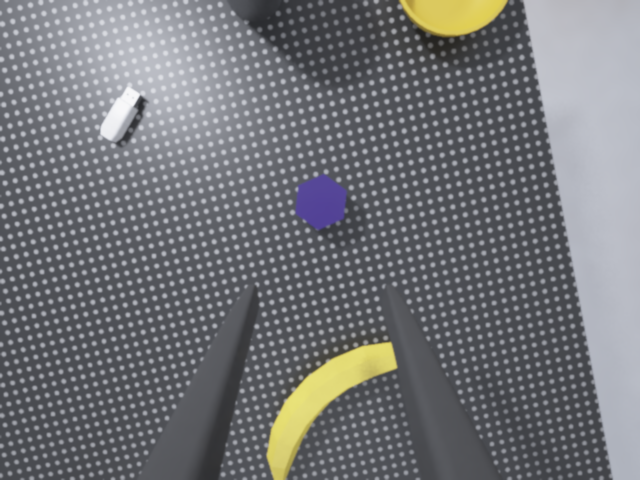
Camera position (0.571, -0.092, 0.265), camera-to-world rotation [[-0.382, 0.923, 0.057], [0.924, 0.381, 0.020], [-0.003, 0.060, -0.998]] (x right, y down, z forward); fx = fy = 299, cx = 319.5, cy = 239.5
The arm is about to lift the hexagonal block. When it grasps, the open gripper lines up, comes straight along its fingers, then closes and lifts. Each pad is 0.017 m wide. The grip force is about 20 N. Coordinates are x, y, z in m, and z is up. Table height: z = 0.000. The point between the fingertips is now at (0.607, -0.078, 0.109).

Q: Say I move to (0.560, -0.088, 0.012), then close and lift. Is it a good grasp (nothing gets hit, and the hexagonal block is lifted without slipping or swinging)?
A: Yes.

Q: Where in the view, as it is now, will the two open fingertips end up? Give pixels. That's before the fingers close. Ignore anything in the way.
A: (292, 210) and (370, 211)

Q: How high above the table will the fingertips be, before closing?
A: 0.012 m

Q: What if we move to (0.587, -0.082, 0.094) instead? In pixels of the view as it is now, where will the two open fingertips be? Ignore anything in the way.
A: (269, 254) and (383, 254)

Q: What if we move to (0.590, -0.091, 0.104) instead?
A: (248, 254) and (370, 254)
